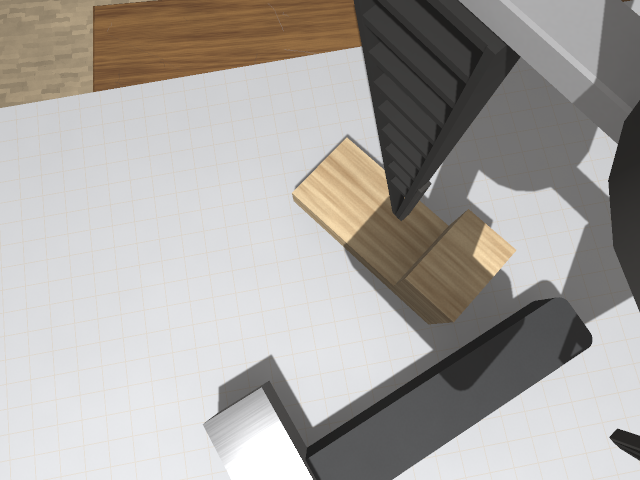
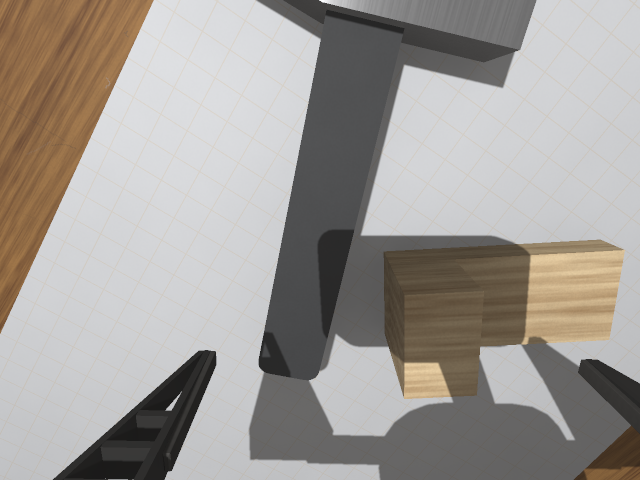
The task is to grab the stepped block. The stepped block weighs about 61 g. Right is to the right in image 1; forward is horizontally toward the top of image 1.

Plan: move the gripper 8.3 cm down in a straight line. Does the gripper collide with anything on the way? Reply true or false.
true
